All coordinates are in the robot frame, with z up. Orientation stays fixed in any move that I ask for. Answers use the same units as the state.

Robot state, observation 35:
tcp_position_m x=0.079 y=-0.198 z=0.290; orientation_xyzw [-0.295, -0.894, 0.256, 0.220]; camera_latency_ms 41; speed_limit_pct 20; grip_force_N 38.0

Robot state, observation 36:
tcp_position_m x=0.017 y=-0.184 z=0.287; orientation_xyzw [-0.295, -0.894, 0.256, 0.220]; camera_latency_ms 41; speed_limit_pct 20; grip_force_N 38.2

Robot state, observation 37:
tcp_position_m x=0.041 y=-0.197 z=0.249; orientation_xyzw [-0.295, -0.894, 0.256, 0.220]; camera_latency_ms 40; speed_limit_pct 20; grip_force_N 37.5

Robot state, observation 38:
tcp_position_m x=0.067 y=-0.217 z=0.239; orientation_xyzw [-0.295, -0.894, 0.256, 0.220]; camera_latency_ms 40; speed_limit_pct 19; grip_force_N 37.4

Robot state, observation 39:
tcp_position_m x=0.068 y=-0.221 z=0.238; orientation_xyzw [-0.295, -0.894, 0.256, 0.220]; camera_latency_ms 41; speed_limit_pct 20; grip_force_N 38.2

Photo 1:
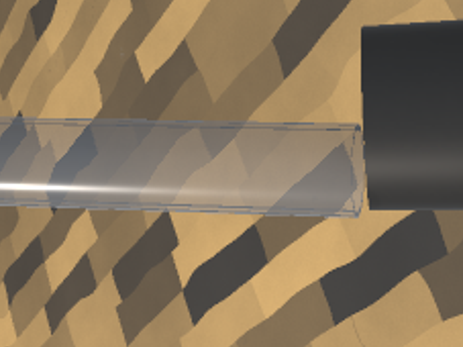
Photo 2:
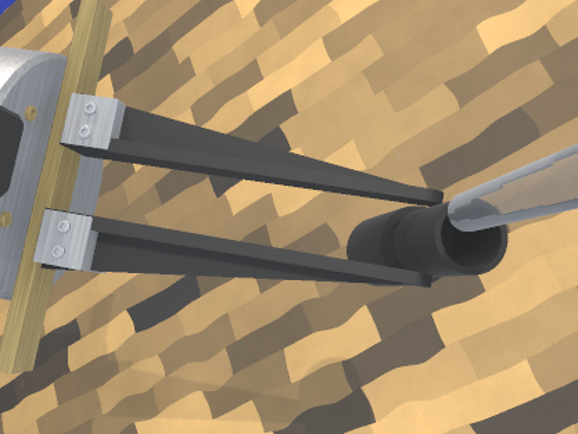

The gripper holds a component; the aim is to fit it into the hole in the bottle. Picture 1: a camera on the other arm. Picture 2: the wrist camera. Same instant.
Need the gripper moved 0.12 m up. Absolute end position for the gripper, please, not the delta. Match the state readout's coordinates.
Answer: x=0.068 y=-0.221 z=0.358
